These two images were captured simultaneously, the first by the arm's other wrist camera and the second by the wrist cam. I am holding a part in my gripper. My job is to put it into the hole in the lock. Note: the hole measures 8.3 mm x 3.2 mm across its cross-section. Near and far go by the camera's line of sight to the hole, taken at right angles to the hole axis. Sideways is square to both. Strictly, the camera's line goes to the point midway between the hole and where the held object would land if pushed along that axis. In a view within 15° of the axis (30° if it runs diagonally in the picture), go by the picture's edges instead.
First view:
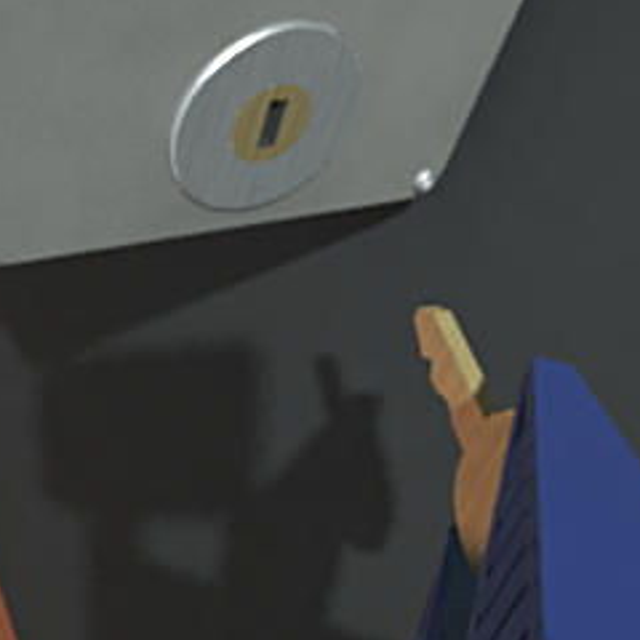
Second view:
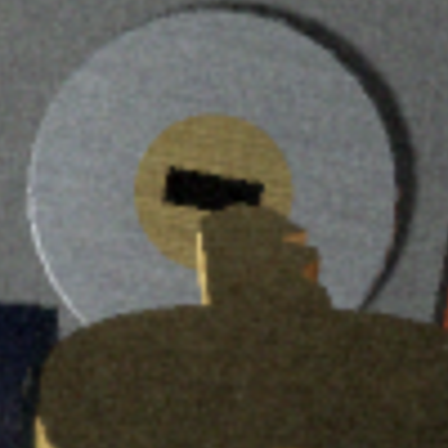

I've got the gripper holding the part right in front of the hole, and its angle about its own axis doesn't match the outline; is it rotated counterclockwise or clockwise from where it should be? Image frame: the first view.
It's rotated 8° counterclockwise from where it should be.
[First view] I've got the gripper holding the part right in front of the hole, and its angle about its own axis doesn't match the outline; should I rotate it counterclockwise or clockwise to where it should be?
Rotate it 8° clockwise.
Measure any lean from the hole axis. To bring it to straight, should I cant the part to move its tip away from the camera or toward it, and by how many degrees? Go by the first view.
Tip toward the camera, 6°
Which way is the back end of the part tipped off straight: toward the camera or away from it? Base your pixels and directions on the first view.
The back end is tipped toward the camera.
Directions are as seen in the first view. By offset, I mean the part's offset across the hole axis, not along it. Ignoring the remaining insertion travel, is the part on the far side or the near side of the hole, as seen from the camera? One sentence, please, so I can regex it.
It is on the far side.
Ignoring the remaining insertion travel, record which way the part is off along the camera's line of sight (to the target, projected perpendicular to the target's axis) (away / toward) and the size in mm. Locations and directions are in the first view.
Away, 3.1 mm
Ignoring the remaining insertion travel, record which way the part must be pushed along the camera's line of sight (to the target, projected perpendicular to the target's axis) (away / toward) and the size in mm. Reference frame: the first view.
Toward, 3.1 mm
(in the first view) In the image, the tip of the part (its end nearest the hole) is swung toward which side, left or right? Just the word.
right
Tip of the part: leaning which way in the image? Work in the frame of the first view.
Right
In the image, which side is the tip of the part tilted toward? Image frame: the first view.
Right
